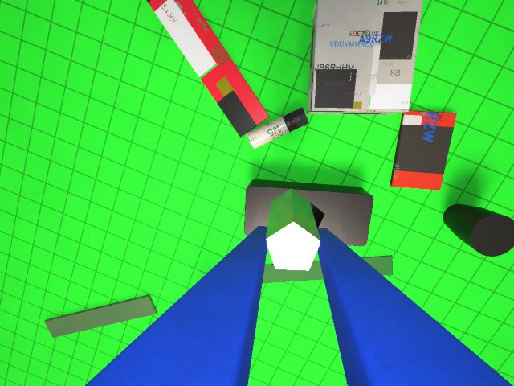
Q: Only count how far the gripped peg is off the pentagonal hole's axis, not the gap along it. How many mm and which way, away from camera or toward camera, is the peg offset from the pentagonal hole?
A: 21.4 mm toward the camera.
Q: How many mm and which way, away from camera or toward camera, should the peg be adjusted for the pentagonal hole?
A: 21.4 mm away from the camera.
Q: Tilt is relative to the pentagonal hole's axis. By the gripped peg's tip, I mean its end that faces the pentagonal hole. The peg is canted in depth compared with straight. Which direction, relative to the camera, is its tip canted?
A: Toward the camera
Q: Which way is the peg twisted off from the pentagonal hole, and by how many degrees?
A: Counterclockwise, 3.4°
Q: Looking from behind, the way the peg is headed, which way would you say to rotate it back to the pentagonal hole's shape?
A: Clockwise.
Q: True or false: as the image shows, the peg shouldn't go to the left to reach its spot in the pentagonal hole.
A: True
